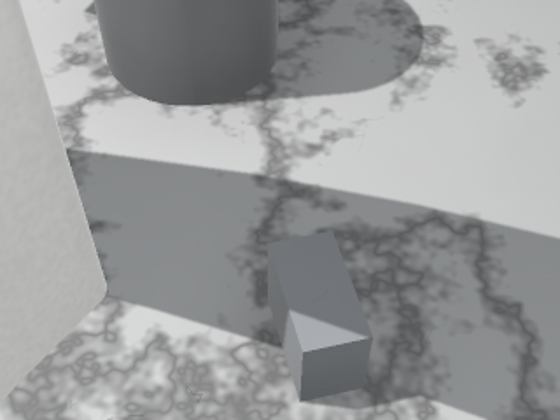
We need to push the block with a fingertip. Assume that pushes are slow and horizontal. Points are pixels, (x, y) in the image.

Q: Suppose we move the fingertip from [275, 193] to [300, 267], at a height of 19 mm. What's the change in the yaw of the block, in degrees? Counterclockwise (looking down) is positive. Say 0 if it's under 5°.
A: 0
